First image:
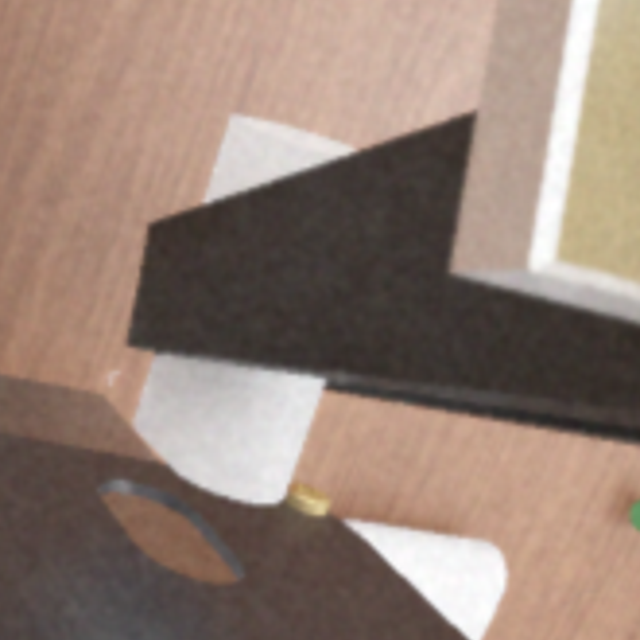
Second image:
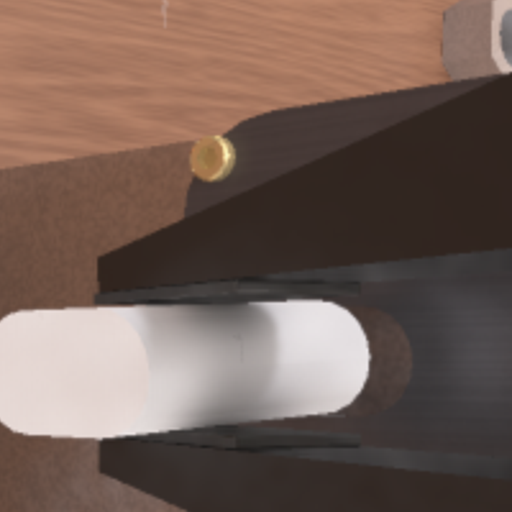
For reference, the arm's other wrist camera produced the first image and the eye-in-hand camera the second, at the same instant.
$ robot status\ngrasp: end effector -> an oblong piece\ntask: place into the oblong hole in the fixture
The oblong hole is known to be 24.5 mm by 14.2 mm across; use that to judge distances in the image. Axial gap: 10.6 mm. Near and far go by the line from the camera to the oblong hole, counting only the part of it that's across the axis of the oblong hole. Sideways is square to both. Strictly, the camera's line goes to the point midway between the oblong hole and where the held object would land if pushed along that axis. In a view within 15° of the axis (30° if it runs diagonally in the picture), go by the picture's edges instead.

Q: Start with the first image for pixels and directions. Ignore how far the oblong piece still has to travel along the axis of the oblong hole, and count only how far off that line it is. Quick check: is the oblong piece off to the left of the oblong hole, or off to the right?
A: It's off to the right.
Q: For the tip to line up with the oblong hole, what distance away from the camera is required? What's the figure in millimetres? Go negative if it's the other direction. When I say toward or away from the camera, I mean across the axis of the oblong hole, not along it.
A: 0.2
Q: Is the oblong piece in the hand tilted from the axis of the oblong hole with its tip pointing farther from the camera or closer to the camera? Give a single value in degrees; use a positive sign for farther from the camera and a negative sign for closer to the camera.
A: -1.2
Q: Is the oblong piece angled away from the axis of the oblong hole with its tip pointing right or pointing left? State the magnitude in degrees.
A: 2.5° right
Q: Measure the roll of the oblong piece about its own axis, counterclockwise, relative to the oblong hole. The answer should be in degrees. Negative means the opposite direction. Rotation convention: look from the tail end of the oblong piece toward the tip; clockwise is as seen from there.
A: 0.0
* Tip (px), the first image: (205, 457)
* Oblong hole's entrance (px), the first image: (169, 528)
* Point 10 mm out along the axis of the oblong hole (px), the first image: (196, 457)
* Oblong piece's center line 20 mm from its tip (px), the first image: (257, 303)
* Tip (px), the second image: (279, 357)
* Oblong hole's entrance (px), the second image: (320, 361)
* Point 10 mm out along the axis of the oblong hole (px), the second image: (277, 362)
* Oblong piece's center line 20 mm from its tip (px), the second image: (177, 364)
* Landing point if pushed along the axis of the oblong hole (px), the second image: (325, 356)
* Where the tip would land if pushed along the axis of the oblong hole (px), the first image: (175, 532)
